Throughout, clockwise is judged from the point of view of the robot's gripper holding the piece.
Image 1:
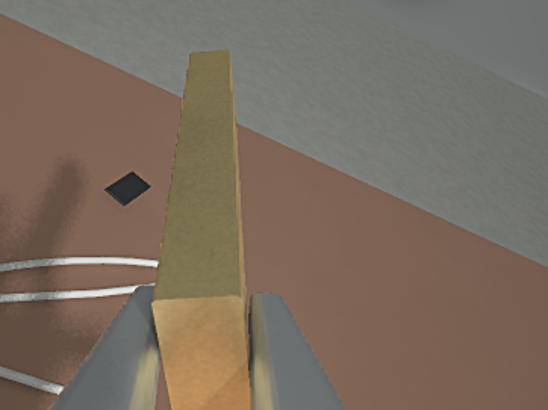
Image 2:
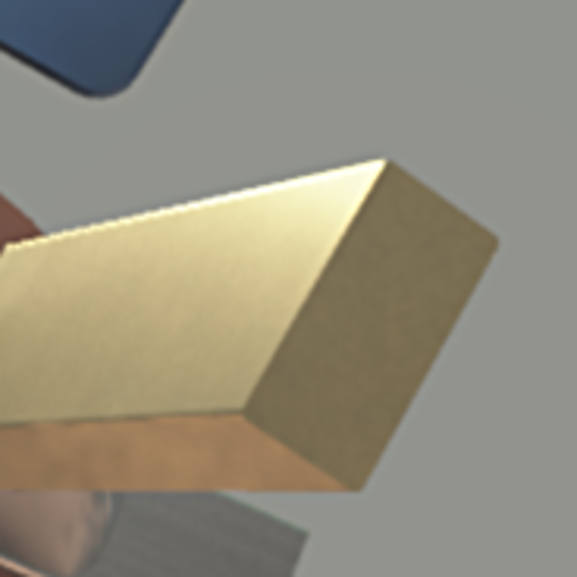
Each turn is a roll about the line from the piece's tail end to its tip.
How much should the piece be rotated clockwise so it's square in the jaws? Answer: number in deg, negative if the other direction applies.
8
